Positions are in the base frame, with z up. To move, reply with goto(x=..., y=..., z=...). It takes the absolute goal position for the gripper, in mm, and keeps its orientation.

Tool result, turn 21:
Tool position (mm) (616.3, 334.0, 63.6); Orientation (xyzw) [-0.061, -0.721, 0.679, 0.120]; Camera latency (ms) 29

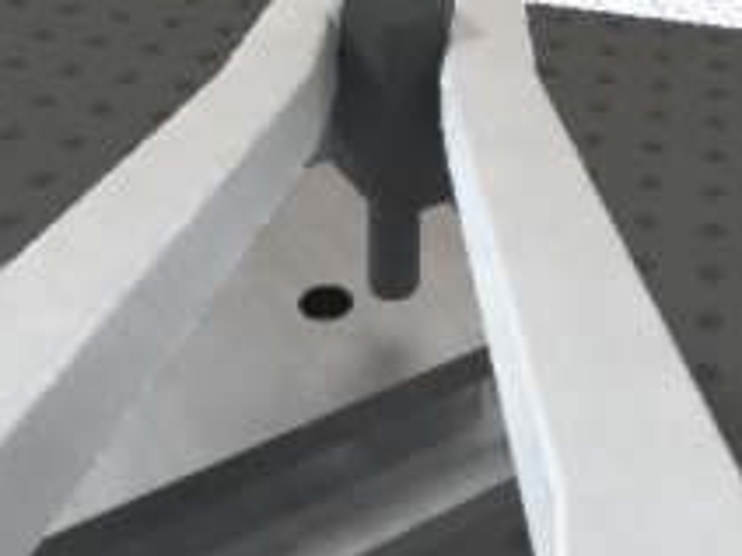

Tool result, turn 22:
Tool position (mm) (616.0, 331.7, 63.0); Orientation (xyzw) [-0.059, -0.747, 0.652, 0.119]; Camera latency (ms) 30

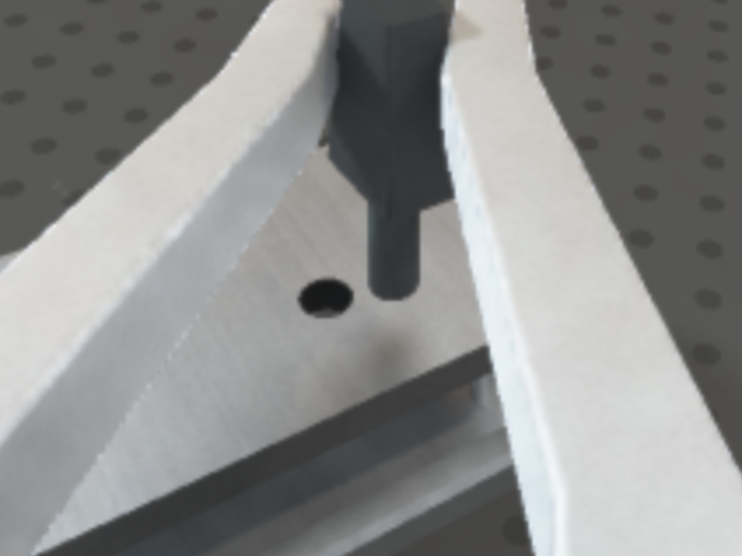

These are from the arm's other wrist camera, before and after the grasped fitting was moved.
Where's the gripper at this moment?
(616.0, 331.7, 63.0)
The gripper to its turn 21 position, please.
goto(x=616.3, y=334.0, z=63.6)
